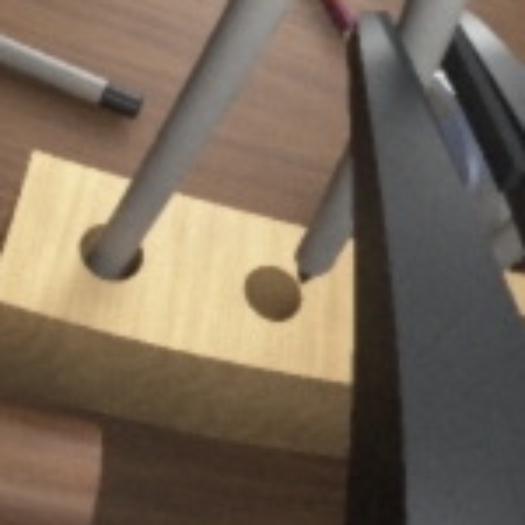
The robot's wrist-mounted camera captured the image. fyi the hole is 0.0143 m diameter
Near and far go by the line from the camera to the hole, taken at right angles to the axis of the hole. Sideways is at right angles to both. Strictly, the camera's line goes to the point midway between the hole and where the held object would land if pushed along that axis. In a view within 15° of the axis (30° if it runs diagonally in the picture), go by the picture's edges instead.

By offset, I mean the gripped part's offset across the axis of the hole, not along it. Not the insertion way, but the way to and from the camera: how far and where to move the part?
2.1 mm farther from the camera
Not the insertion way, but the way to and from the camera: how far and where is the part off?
2.1 mm too close to the camera
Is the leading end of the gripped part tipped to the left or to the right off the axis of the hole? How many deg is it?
Right, 9.5 deg
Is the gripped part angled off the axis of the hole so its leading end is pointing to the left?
No
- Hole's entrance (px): (273, 293)
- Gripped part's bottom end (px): (300, 283)
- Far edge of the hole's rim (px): (291, 275)
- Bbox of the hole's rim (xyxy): [244, 265, 301, 321]
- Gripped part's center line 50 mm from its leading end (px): (379, 130)
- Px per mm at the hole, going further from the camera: 3.6
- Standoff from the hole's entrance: 11.6 mm
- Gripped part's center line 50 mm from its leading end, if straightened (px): (436, 140)
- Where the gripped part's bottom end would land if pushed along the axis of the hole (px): (275, 306)
